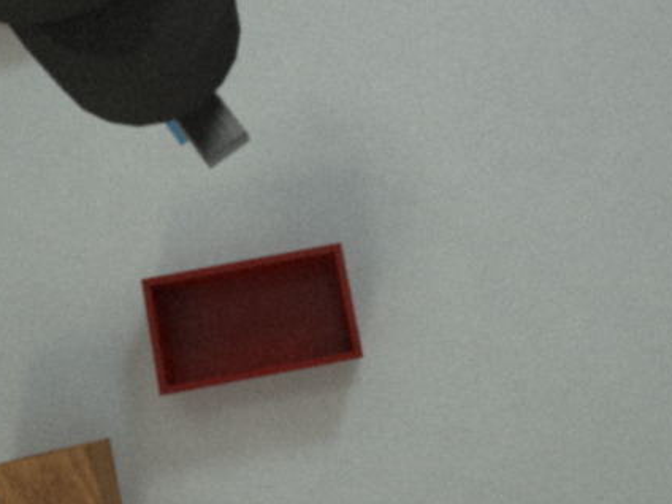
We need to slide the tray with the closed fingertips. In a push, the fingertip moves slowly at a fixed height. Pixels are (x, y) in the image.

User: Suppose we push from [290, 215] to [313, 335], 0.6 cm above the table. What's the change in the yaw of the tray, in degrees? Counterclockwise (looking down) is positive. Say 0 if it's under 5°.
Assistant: -42
